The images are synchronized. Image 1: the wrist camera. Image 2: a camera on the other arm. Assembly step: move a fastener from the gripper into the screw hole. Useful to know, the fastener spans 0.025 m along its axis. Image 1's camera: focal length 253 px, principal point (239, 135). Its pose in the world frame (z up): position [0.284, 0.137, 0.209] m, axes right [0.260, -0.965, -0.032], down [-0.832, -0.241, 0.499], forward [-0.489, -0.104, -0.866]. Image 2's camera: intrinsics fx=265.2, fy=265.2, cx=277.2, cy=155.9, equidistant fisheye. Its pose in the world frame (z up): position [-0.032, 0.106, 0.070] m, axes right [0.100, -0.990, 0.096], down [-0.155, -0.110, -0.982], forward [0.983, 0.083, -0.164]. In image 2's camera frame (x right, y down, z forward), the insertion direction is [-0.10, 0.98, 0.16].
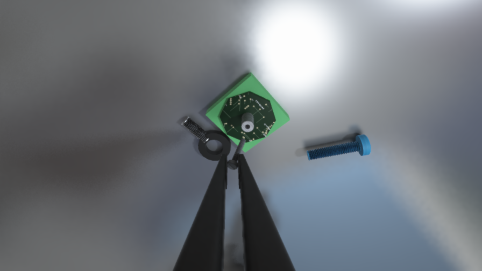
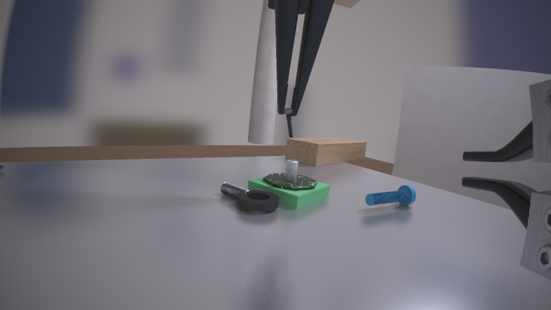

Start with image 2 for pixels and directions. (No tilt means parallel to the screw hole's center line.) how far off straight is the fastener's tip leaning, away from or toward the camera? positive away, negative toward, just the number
+20°
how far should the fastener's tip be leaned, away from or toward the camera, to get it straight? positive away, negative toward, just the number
-20°
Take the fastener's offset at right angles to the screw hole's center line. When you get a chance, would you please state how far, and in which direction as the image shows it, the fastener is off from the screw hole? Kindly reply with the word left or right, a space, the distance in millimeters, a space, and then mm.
left 2.9 mm
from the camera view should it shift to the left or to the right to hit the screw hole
to the right
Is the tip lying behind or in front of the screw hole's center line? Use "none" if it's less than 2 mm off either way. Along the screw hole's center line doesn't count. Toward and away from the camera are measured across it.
none
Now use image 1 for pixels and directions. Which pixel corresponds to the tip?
(243, 140)
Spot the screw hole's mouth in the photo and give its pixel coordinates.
(247, 126)
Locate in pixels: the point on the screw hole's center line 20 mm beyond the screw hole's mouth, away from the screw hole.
(247, 139)
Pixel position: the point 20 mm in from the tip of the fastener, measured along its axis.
(234, 161)
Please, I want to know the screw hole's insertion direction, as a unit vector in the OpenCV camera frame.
[0.03, -0.50, 0.87]
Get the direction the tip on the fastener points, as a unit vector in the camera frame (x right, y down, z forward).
[0.32, -0.69, 0.65]
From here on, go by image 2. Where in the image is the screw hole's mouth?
(292, 160)
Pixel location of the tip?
(291, 136)
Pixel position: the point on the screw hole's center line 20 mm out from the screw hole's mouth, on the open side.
(294, 137)
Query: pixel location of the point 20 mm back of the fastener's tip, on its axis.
(288, 114)
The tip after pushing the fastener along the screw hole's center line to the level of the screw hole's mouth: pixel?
(289, 160)
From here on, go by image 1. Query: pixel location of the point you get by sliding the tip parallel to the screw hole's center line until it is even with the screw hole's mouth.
(243, 127)
